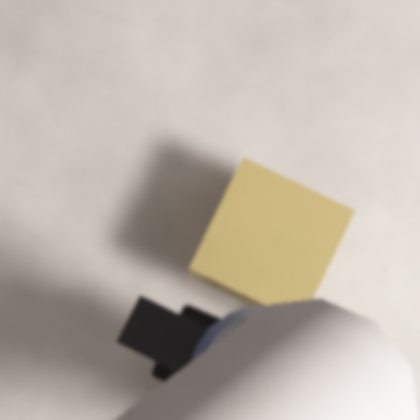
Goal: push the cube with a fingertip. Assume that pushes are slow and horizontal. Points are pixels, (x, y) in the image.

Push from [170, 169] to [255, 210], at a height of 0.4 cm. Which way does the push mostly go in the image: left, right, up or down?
right

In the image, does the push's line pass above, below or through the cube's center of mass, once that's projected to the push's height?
Above it

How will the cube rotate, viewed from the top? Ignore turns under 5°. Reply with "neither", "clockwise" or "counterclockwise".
clockwise
